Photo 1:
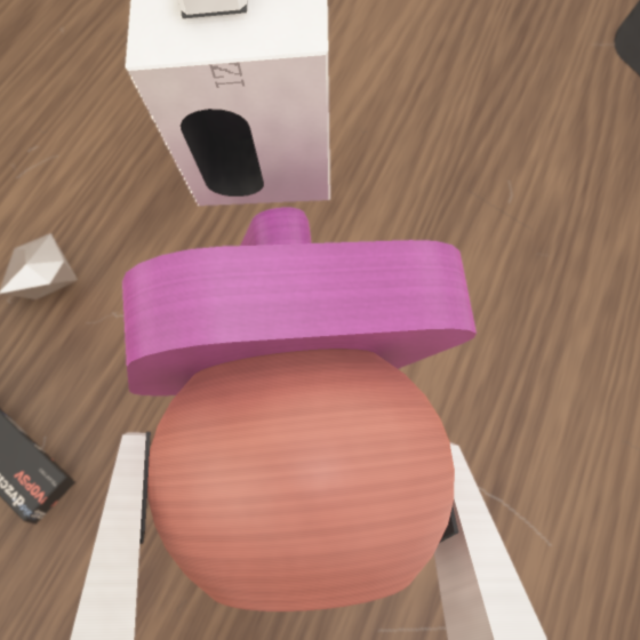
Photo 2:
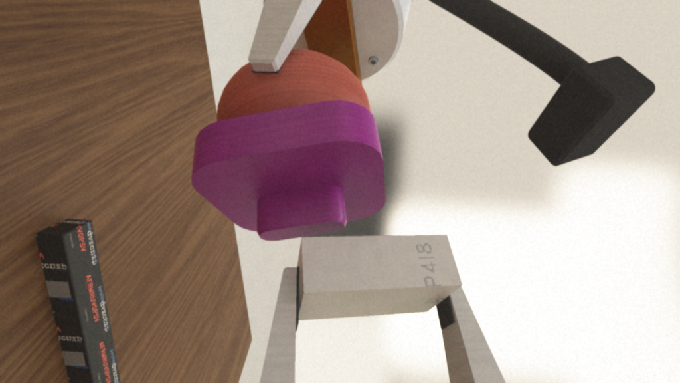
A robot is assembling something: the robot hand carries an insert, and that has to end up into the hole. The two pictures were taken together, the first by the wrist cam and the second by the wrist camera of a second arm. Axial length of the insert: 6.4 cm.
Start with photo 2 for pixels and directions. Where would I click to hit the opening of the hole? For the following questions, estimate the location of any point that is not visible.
(354, 260)

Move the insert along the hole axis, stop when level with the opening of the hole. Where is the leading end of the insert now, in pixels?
(303, 254)

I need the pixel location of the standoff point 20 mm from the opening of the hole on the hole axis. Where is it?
(347, 209)

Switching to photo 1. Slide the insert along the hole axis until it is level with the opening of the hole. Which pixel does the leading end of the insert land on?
(268, 200)

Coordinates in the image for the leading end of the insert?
(267, 237)

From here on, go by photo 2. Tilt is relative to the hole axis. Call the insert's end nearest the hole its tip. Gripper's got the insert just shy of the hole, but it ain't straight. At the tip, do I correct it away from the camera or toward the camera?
Toward

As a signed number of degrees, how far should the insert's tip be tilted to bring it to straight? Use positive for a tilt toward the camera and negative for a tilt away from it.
+7.0°

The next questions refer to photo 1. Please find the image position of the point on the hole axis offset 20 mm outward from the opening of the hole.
(222, 267)

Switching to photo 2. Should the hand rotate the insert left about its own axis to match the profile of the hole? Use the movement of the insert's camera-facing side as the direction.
no

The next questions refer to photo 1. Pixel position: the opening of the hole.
(225, 159)

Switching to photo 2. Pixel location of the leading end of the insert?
(302, 231)

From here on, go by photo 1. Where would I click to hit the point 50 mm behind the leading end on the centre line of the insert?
(299, 499)

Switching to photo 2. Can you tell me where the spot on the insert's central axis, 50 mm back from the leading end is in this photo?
(294, 111)

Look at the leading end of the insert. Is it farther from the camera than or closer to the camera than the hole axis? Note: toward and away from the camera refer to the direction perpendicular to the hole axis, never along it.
closer

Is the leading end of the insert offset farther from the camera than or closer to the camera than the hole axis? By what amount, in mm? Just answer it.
closer, 9 mm
